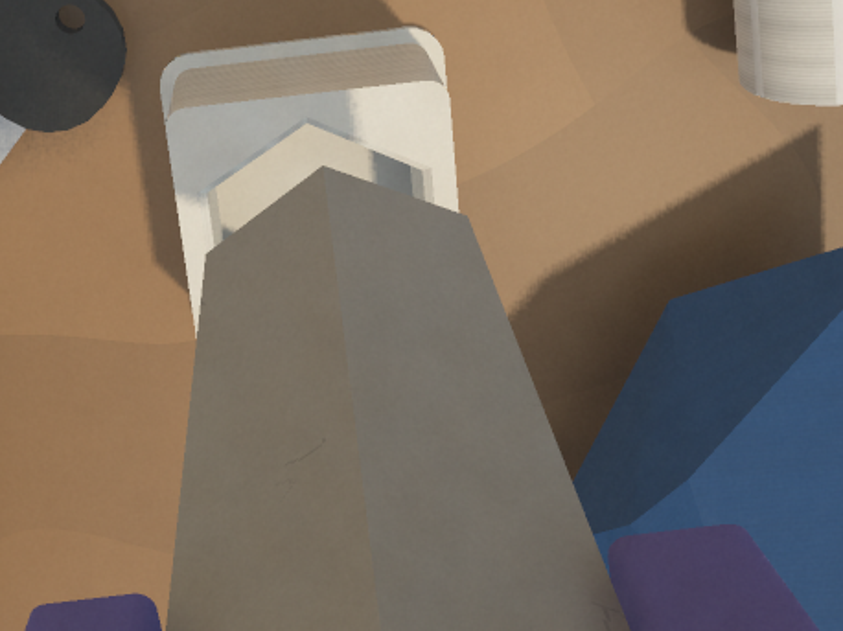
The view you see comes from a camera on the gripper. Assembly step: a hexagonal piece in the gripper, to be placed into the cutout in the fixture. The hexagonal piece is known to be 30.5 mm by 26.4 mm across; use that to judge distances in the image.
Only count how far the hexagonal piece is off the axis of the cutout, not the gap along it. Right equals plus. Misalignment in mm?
1.9 mm
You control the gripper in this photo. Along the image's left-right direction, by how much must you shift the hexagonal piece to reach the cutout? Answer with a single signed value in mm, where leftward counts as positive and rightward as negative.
+1.9 mm
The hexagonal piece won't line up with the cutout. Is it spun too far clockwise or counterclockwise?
It's spun 3.1° too far counterclockwise.
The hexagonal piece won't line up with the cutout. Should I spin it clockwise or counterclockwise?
Spin it 3.1° clockwise.
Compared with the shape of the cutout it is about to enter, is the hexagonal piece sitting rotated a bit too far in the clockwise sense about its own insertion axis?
No
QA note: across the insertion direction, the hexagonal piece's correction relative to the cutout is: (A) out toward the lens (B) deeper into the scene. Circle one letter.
B
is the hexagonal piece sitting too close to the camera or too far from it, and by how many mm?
too close to the camera, 5.1 mm
